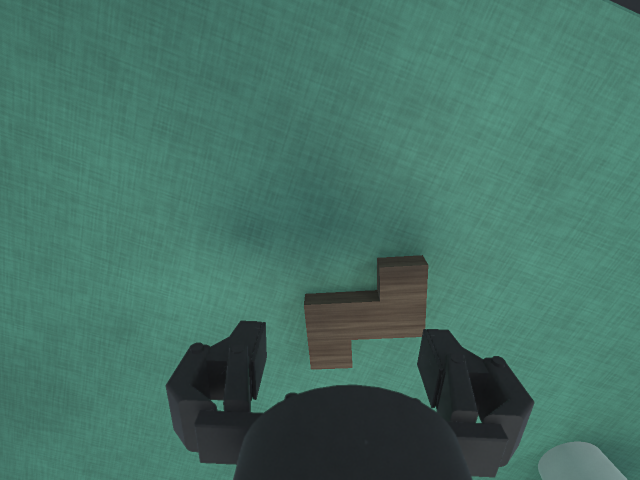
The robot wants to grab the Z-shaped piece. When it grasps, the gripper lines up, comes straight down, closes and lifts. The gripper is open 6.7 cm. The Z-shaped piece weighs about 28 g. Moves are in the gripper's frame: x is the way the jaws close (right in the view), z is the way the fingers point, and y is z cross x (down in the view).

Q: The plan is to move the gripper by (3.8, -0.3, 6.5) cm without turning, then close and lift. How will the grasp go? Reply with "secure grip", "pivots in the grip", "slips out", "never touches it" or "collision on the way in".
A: secure grip

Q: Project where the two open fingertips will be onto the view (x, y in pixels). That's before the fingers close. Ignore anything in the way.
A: (347, 269) and (457, 274)
